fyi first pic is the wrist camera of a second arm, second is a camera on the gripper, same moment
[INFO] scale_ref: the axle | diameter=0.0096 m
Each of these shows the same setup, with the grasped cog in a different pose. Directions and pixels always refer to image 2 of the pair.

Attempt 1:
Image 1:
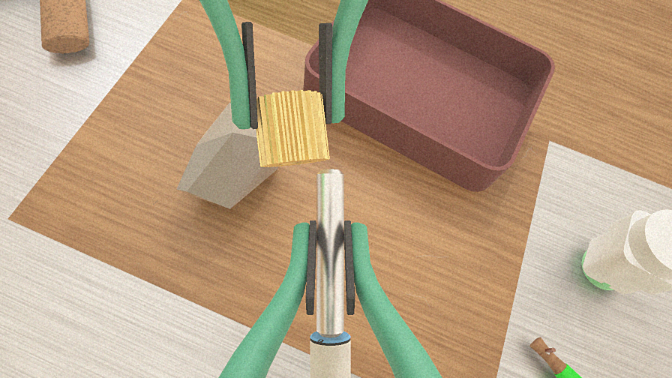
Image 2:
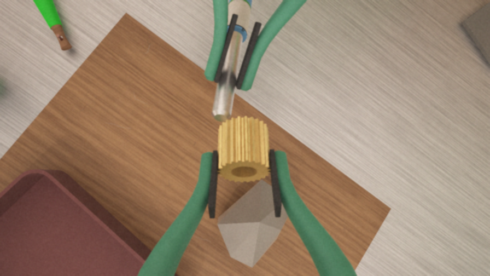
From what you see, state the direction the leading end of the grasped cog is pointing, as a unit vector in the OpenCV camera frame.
[-0.01, -0.87, 0.49]
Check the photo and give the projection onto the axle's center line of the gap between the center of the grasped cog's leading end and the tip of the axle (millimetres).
2.6

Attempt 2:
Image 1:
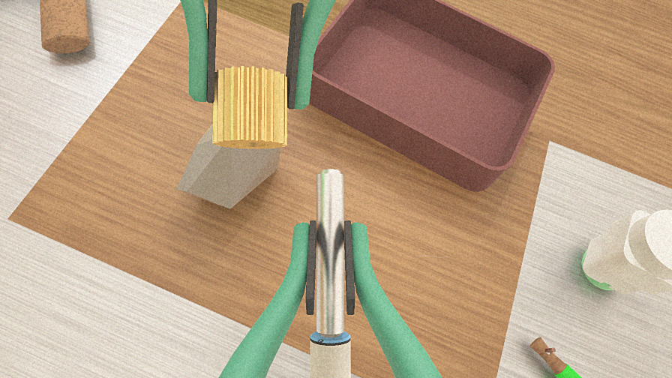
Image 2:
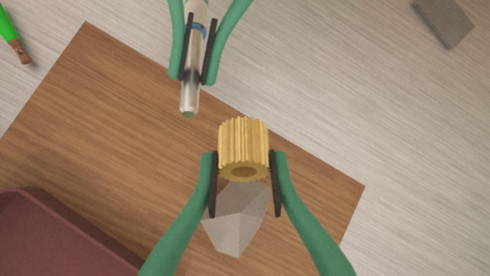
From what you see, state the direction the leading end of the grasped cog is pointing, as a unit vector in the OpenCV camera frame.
[-0.01, -0.87, 0.49]
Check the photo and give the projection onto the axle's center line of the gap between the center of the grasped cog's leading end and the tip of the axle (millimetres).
7.9

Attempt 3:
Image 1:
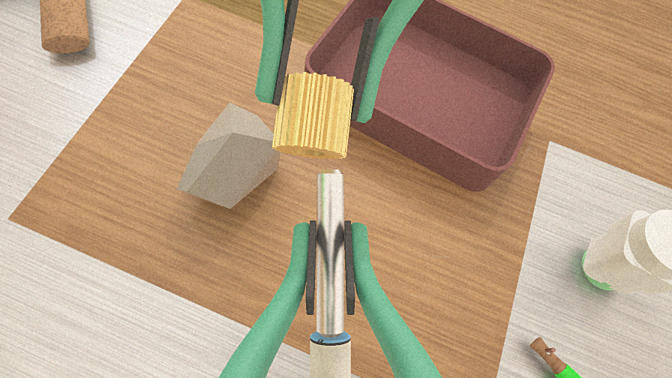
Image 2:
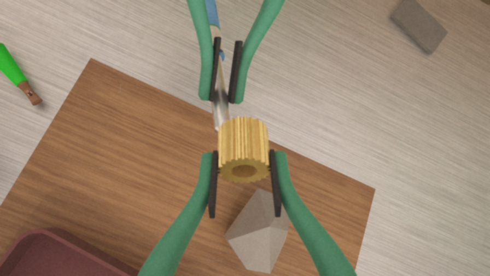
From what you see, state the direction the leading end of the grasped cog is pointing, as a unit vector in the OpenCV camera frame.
[-0.02, -0.83, 0.55]
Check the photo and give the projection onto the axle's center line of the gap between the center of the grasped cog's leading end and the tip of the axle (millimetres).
5.0

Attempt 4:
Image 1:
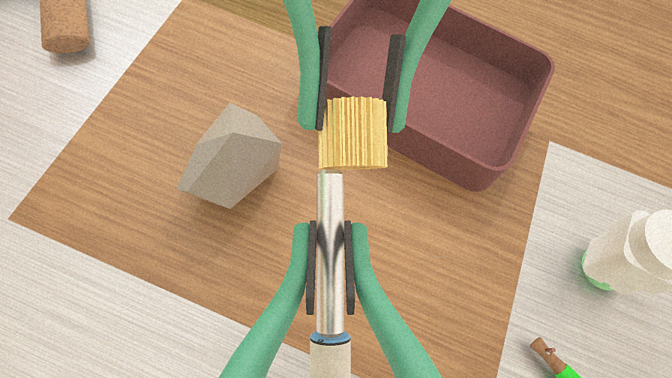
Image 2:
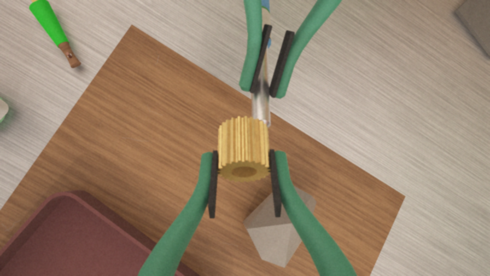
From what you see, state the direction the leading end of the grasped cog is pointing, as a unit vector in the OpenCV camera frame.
[-0.01, -0.87, 0.49]
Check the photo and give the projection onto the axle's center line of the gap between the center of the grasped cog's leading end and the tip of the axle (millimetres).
1.0

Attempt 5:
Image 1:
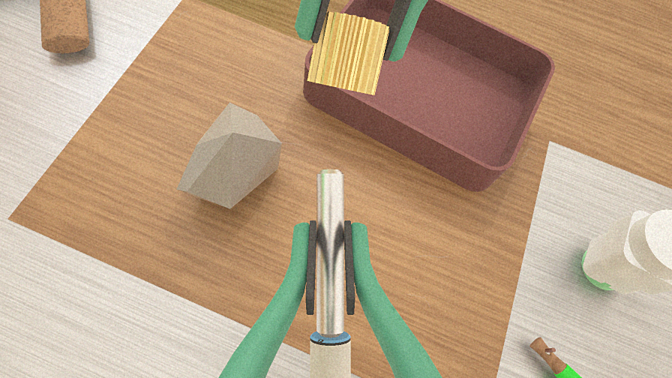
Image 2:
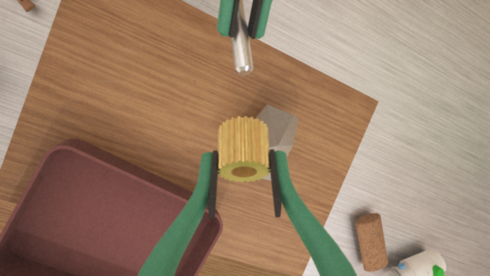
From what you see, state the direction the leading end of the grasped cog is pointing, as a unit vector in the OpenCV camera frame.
[-0.01, -0.87, 0.49]
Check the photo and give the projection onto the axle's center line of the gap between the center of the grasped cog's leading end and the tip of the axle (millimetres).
29.2
